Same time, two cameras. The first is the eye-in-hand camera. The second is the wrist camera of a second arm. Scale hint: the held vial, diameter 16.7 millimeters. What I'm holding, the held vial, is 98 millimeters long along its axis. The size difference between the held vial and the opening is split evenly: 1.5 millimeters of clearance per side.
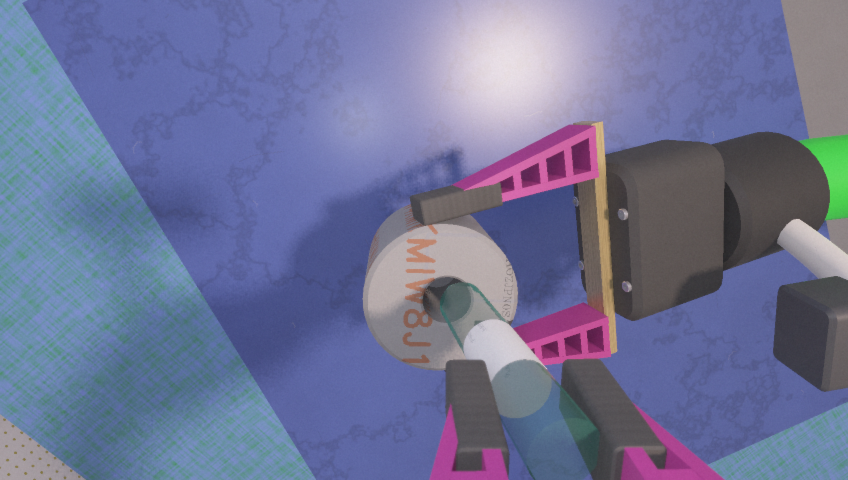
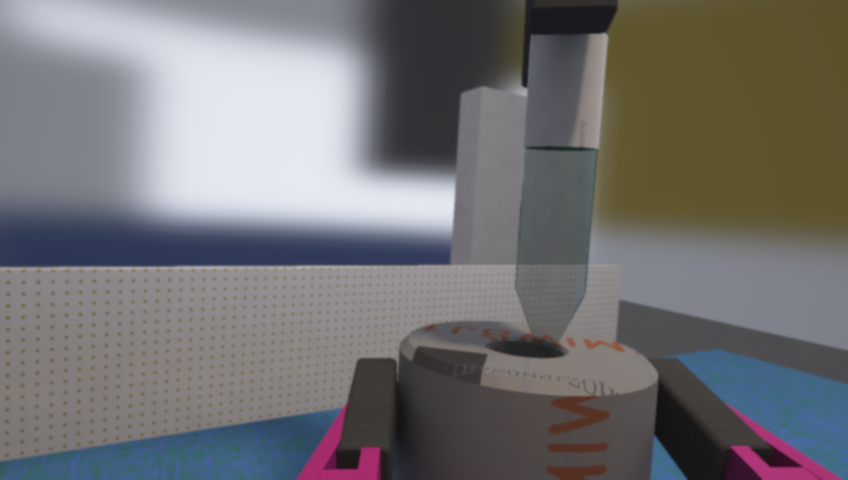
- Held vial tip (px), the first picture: [452, 289]
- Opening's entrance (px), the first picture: [447, 301]
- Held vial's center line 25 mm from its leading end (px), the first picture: [469, 314]
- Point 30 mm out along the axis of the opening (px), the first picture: [457, 333]
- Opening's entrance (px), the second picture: [524, 346]
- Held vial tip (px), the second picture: [545, 348]
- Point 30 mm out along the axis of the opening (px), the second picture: [532, 228]
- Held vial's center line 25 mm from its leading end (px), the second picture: [552, 249]
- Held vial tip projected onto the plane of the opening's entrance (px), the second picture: [545, 350]
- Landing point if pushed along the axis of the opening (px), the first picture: [452, 289]

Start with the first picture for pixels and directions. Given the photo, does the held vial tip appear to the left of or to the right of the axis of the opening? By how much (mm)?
3 mm right

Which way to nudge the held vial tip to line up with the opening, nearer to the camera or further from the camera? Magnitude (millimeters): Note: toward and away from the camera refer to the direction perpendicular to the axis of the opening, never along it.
4 mm further

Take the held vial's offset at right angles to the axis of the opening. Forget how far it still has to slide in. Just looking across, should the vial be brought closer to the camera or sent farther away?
farther away

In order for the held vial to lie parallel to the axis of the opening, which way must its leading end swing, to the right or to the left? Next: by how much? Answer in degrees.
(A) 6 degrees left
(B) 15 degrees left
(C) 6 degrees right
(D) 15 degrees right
C

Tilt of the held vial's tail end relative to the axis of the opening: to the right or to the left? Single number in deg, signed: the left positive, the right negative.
-6

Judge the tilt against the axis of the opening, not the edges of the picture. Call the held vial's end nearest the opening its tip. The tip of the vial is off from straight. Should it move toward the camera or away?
away

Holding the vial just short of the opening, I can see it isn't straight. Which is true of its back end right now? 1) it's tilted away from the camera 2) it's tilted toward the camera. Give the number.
1
